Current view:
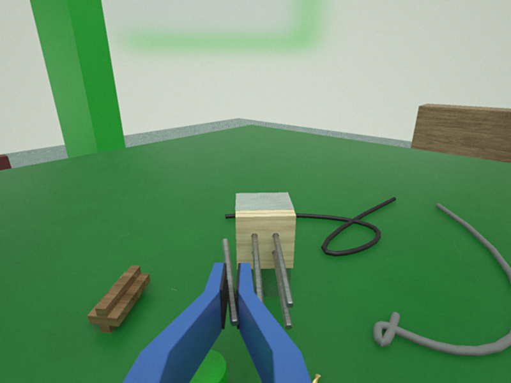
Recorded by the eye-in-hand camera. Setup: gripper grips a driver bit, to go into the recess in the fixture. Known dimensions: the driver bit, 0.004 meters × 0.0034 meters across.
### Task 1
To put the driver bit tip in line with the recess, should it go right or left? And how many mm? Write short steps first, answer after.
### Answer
Tip at (225, 240), recess at (254, 253)
Gap along the axis ≈ 6.5 mm
Pushed straight in, it lands at (225, 235)
Its miss has a component of 29.1 px left
Scale that way ≈ 1.48 px/mm
Offset = 29.1 / 1.48 = 19.7 mm
So: 19.7 mm right

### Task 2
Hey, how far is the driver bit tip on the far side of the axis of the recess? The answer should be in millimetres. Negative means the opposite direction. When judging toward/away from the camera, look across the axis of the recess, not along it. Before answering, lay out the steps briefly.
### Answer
Tip at (225, 240), recess at (254, 253)
Gap along the axis ≈ 6.5 mm
Pushed straight in, it lands at (225, 235)
Its miss has a component of 17.8 px towards the camera
Scale that way ≈ 1.27 px/mm
Offset = 17.8 / 1.27 = 14.0 mm
So: -14.0

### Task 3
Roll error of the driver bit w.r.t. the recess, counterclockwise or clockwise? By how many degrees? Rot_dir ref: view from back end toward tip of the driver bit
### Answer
Hard to tell from this view: somewhere between 27° clockwise and 21° counterclockwise. I'd look again from closer, or from another side.

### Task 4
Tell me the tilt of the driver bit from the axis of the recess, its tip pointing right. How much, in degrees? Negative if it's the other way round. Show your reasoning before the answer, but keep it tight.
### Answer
Tip at (225, 240)
50 mm back along its center line: (231, 293)
If it were straight, that would be at (219, 294)
The difference has a component of 11.5 px right
At about 2.04 px/mm, that's 11.5 / 2.04 = 5.6 mm
Its back end leans asin(5.6 / 50) = 6° that way, so its tip points left
So: -6

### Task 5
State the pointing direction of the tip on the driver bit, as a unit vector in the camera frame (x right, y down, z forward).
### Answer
[-0.15, -0.37, 0.92]

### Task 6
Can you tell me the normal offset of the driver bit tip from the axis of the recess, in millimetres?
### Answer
24.2
